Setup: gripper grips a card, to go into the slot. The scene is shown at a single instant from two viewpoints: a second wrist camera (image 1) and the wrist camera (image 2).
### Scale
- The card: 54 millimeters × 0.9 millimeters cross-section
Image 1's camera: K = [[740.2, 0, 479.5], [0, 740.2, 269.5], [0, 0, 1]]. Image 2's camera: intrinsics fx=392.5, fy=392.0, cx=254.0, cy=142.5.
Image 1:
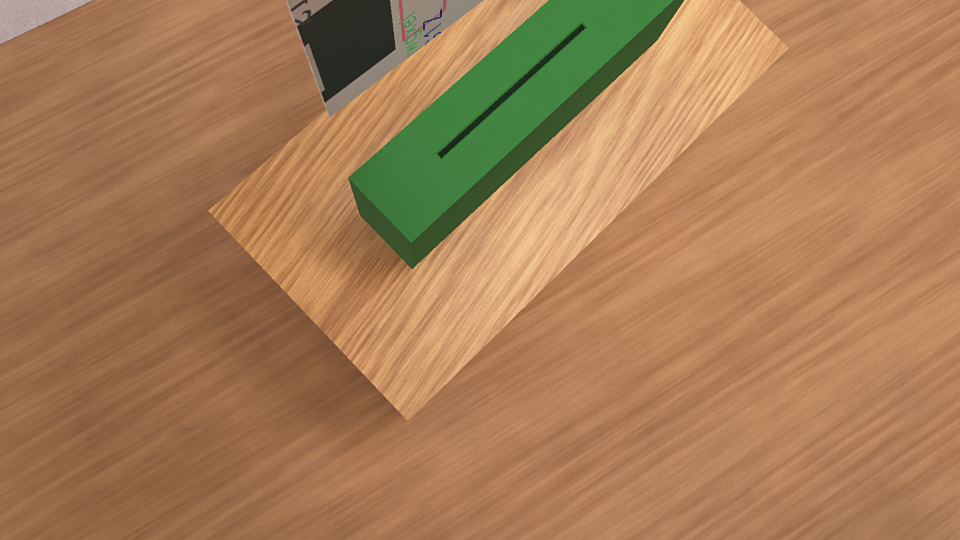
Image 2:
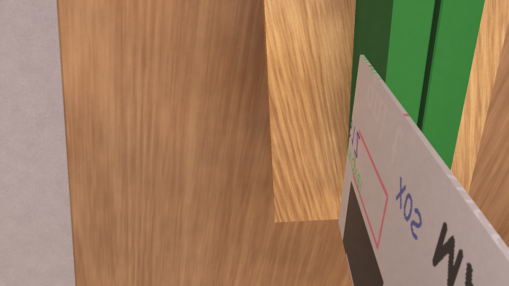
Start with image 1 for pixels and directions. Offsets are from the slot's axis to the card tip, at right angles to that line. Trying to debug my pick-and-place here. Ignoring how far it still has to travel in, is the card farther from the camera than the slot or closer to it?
Farther

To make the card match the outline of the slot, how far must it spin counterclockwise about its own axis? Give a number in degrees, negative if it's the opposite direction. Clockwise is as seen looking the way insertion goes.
4

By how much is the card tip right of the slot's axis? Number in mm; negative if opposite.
-27.2

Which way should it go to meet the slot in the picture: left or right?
Right

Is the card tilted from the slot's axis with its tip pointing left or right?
right

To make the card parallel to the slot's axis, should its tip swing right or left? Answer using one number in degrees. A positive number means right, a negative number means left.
-2

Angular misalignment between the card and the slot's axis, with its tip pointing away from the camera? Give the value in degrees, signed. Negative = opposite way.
-1
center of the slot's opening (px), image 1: (513, 88)
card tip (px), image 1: (412, 52)
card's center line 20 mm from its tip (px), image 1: (409, 10)
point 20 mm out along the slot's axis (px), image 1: (524, 55)
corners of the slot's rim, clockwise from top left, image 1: (439, 151), (579, 24), (583, 28), (443, 155)
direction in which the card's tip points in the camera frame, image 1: [-0.05, 0.19, 0.98]
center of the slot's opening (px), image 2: (426, 82)
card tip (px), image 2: (349, 147)
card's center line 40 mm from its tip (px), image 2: (384, 246)
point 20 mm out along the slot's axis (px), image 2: (459, 110)
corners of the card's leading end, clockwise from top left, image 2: (359, 59), (362, 59), (341, 218), (338, 218)
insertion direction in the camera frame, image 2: [0.00, -0.47, 0.88]
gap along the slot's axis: 7.7 mm
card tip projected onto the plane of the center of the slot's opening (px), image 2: (343, 135)
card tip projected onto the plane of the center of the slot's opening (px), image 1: (412, 65)
